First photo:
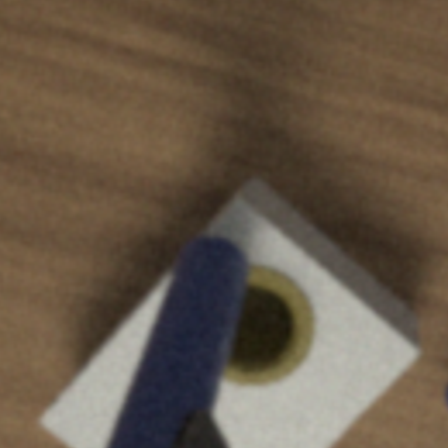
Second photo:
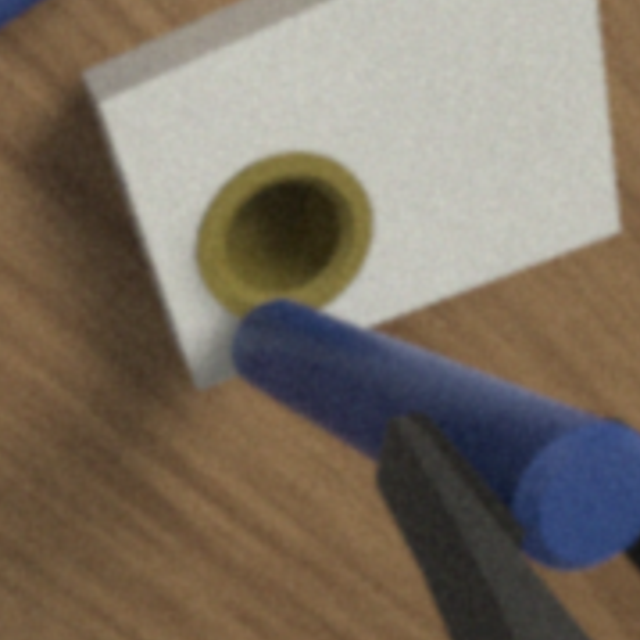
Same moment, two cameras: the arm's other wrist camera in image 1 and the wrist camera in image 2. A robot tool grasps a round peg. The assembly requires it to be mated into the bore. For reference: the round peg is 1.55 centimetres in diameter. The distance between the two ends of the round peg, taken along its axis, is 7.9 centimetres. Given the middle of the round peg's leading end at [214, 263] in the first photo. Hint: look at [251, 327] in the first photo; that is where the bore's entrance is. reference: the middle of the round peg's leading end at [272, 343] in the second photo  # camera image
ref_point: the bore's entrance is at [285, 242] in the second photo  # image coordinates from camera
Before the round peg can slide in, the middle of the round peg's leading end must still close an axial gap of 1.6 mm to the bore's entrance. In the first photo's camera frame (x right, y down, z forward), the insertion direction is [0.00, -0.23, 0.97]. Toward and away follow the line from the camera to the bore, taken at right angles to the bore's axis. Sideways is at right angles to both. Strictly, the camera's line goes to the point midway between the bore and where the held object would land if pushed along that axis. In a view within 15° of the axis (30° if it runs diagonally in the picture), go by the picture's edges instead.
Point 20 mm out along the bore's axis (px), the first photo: [237, 362]
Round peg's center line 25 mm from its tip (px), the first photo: [193, 329]
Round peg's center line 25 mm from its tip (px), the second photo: [341, 377]
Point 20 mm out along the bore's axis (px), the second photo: [323, 288]
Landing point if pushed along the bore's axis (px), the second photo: [269, 339]
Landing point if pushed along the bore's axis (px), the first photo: [216, 260]

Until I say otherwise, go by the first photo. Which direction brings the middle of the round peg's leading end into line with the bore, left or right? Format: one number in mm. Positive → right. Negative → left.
13.0

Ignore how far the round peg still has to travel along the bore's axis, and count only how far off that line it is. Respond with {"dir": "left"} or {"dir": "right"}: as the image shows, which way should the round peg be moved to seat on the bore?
{"dir": "right"}

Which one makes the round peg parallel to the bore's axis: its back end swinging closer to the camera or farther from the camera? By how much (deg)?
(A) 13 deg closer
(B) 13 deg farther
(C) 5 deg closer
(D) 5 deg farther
A

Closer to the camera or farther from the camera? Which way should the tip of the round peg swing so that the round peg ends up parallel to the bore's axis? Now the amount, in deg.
13 deg farther

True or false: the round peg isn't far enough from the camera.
True

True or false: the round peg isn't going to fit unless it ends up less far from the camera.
False

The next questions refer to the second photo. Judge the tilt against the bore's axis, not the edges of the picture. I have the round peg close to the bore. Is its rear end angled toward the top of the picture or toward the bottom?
Top

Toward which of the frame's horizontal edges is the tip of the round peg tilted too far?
Toward the bottom edge
